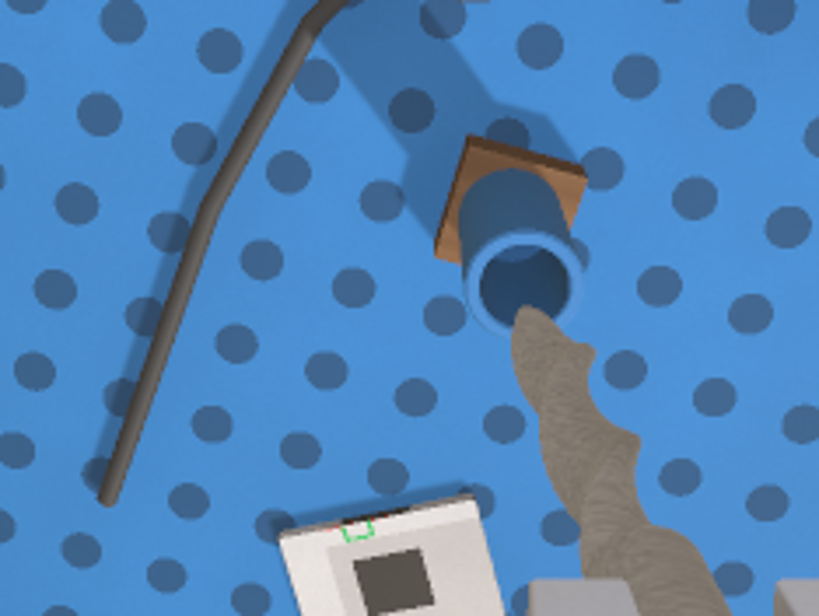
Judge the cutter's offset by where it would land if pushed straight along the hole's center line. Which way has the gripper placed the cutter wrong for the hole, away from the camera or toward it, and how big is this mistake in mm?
Away from the camera, 2 mm.
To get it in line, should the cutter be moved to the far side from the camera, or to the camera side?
To the camera side, 2 mm.
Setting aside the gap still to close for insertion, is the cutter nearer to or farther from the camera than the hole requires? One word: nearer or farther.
farther
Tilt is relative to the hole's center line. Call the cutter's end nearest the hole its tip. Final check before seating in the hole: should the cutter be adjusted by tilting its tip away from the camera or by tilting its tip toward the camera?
It should be adjusted by tilting its tip 3.5° toward the camera.
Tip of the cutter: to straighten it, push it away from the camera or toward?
Toward
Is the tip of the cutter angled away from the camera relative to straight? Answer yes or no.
yes
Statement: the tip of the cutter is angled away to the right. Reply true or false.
false
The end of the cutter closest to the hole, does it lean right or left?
It leans left.
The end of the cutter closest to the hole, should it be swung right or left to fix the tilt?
It should be swung right.
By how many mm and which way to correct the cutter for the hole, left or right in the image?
1 mm left
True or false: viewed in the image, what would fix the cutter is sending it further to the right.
False
